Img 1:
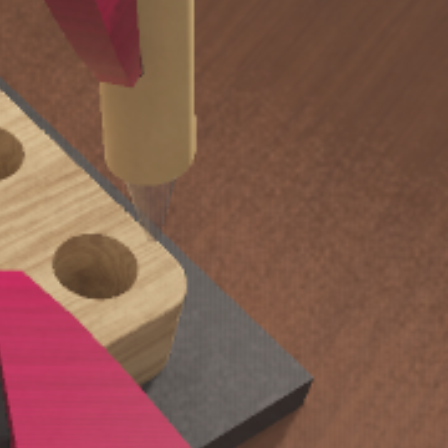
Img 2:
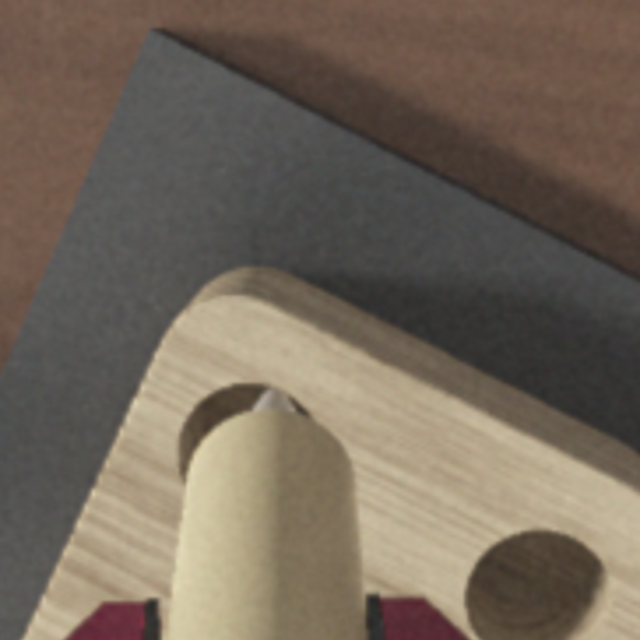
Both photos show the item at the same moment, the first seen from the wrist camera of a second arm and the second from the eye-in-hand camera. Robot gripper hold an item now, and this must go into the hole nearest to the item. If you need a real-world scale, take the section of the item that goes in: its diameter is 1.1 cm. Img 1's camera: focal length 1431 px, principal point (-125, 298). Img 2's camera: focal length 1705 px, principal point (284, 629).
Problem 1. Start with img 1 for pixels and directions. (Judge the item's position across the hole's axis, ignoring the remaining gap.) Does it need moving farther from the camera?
Yes.
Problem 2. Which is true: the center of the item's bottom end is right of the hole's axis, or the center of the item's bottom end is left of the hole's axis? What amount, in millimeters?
9.7 mm right
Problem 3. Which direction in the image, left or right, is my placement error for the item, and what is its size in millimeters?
Right, 9.7 mm
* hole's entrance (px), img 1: (95, 265)
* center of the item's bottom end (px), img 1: (152, 238)
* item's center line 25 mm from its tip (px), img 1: (149, 143)
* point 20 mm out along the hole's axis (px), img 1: (107, 198)
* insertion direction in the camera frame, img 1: [0.00, 0.62, 0.78]
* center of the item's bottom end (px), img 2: (275, 397)
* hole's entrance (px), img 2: (250, 456)
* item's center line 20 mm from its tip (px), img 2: (272, 476)
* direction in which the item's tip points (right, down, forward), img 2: [0.01, -0.49, 0.87]
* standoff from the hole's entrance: 20.1 mm
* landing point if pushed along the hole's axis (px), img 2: (291, 359)
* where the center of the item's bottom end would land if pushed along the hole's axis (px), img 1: (137, 304)
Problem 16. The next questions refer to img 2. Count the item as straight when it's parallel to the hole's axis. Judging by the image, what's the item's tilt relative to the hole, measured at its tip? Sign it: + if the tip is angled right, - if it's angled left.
-5°
